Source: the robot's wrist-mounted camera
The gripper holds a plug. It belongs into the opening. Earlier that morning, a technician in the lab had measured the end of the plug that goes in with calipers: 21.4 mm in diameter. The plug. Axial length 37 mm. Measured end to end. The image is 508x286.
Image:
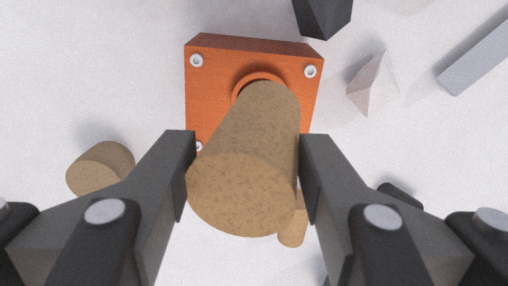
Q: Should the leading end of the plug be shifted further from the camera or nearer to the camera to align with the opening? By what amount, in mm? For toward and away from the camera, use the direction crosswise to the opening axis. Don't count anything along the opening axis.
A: Further, 10.1 mm
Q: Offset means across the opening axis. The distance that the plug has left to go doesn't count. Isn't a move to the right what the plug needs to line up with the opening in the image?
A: No
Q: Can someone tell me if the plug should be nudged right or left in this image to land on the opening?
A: It should be nudged left.
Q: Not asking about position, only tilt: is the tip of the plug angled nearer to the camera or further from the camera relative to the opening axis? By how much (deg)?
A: Nearer, 4.0°
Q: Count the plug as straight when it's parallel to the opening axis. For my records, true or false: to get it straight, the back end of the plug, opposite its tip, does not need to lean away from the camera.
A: True
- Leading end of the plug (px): (267, 112)
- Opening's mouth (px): (260, 102)
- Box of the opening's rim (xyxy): [235, 78, 285, 125]
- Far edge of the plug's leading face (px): (270, 140)
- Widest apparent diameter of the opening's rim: 50 px
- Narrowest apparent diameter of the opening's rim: 47 px
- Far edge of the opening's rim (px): (263, 125)
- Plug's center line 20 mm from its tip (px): (255, 149)
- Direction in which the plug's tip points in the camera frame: [0.20, -0.55, 0.81]
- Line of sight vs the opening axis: 20.4°
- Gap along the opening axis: 36.1 mm
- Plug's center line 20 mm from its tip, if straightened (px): (271, 143)
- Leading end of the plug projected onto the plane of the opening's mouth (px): (263, 79)
